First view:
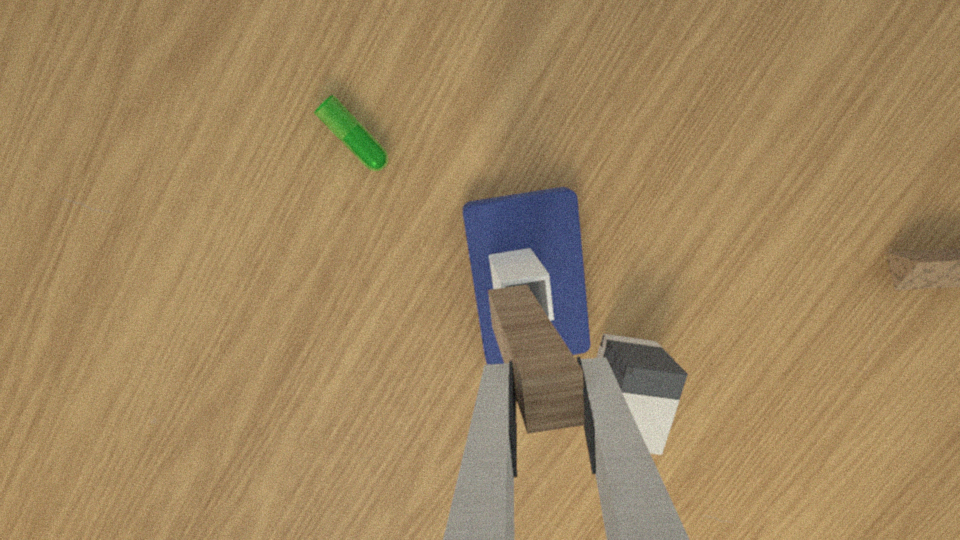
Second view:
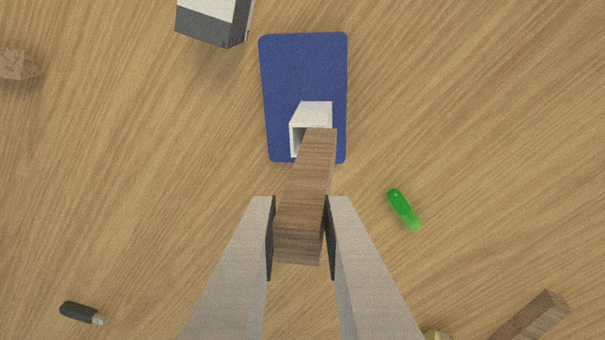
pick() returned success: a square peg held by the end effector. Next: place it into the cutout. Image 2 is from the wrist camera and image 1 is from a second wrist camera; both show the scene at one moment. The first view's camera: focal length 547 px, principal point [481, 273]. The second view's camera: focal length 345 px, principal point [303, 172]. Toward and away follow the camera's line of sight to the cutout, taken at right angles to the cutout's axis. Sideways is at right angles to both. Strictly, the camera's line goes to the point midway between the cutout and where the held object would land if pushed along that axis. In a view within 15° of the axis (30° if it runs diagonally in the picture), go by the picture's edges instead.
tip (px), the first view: [509, 305]
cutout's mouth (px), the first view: [527, 301]
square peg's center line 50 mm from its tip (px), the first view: [531, 353]
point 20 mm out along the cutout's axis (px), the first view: [537, 319]
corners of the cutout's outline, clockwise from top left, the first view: [505, 286], [545, 279], [549, 316], [510, 323]
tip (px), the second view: [321, 141]
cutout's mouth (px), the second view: [307, 141]
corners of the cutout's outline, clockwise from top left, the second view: [292, 127], [322, 127], [322, 155], [293, 154]
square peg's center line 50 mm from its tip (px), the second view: [309, 192]
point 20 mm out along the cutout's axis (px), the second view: [302, 156]
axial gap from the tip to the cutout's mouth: 0.5 mm
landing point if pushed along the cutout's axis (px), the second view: [321, 141]
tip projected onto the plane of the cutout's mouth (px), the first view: [509, 305]

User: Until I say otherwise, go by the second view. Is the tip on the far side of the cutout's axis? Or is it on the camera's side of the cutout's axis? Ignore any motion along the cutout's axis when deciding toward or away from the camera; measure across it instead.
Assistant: camera's side

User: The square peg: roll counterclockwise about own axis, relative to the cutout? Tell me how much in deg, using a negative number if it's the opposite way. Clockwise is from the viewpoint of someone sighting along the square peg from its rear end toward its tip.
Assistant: -2

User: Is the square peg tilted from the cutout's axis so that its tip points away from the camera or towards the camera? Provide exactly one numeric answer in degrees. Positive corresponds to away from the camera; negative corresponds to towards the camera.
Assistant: -3

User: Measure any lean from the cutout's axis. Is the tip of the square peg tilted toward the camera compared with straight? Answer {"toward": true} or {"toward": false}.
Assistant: {"toward": true}

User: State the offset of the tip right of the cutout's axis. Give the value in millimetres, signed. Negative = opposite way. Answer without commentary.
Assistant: 7.1
